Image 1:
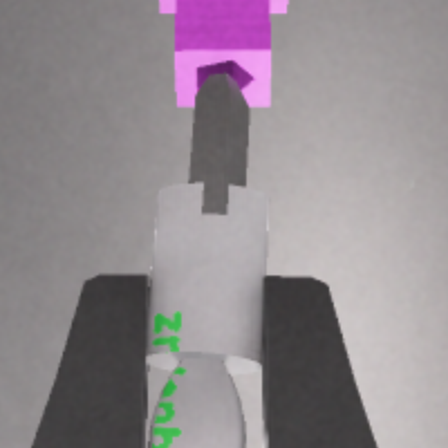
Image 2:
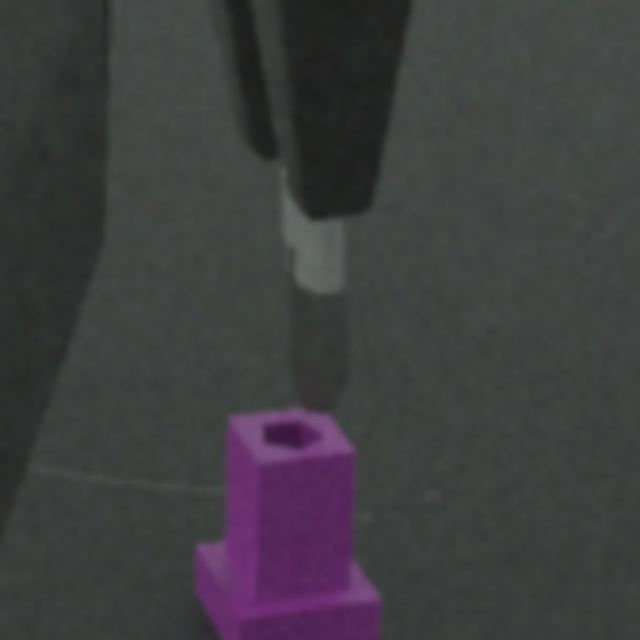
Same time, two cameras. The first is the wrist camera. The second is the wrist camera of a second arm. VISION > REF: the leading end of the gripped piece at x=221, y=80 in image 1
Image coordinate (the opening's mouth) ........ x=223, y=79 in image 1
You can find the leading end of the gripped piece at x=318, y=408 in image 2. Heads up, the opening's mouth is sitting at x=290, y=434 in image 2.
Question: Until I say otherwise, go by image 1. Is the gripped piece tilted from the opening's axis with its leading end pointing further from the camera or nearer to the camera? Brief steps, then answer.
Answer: Leading end at x=221, y=80
30 mm back along its center line: x=200, y=389
If it were straight, that would be at x=221, y=383
The difference has a component of 6.7 px further from the camera
At about 5.79 px/mm, that's 6.7 / 5.79 = 1.2 mm
Its back end leans asin(1.2 / 30) = 2° that way, so its leading end points nearer to the camera
Final answer: nearer
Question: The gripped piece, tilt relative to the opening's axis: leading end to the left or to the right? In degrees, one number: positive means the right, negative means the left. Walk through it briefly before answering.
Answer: Leading end at x=221, y=80
30 mm back along its center line: x=200, y=389
If it were straight, that would be at x=221, y=383
The difference has a component of 20.4 px to the left
At about 12.68 px/mm, that's 20.4 / 12.68 = 1.6 mm
Its back end leans asin(1.6 / 30) = 3° that way, so its leading end points to the right
Final answer: +3
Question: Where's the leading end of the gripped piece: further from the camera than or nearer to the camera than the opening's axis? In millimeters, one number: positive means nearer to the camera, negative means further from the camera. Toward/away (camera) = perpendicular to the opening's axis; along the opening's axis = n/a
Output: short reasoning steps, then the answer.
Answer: Image 1: leading end at x=221, y=80, opening at x=223, y=79
Image 2: leading end at x=318, y=408, opening at x=290, y=434
Let g be the gap along the axis, d the offset away from image 1's camera, and s the offset to the right in image 1
s ≈ -0.1 mm
In image 1 it looks 0.1 mm out along the axis: 0.79 g + 0.61 d = 0.1
In image 2 it looks 2.3 mm across the axis (right is positive): -0.95 d + 0.31 s = 2.3
Solving: g = 2.0 mm, d = -2.5 mm
Final answer: +2.5
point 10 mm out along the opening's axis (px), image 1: x=223, y=168
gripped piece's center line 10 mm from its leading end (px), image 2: x=315, y=297
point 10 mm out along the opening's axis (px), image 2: x=293, y=325
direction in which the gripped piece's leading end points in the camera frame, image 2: [0.04, 0.96, 0.28]
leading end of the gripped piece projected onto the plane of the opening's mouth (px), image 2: x=317, y=430
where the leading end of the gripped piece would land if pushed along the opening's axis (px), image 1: x=221, y=63
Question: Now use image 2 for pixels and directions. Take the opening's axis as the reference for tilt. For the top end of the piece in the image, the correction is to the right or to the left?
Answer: right
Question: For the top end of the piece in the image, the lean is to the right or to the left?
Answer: left
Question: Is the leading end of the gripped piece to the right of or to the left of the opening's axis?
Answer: right
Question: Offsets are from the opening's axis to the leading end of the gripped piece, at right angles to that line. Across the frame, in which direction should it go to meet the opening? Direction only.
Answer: left
